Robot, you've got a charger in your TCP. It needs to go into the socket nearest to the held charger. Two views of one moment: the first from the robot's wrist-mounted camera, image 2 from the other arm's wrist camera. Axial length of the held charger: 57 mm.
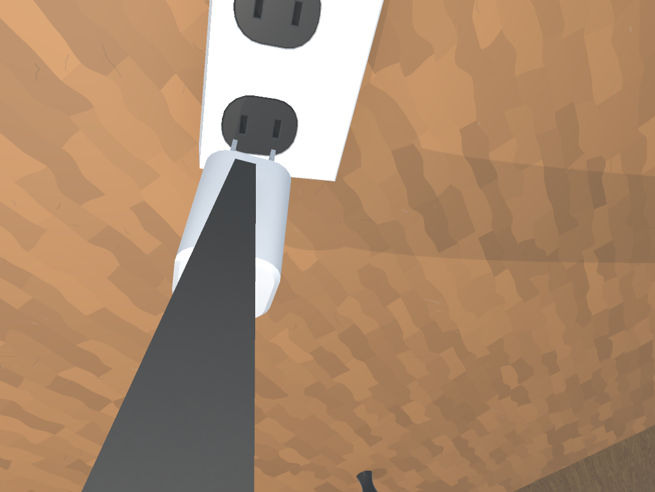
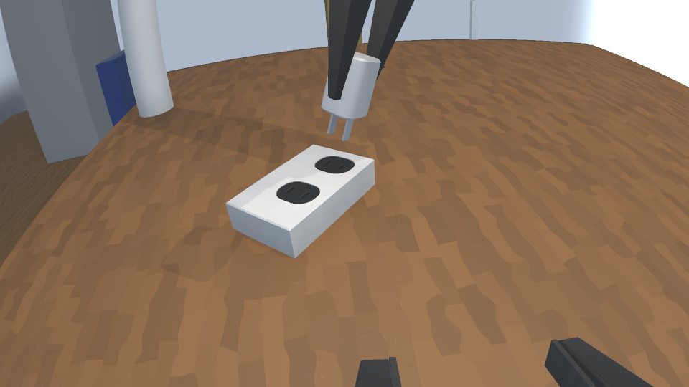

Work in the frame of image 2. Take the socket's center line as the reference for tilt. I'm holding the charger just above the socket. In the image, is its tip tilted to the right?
No
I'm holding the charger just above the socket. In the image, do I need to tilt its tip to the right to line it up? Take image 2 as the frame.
Yes
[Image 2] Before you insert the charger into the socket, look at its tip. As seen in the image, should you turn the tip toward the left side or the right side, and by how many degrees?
The right side, 17 degrees
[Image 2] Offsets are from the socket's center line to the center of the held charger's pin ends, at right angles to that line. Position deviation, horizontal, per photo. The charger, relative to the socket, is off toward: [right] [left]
Right
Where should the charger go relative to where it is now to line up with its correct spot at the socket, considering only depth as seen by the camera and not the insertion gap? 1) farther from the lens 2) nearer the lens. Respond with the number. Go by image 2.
1
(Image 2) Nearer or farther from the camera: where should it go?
farther
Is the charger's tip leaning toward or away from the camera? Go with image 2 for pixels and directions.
It's leaning toward the camera.
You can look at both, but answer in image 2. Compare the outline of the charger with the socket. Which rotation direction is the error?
Clockwise
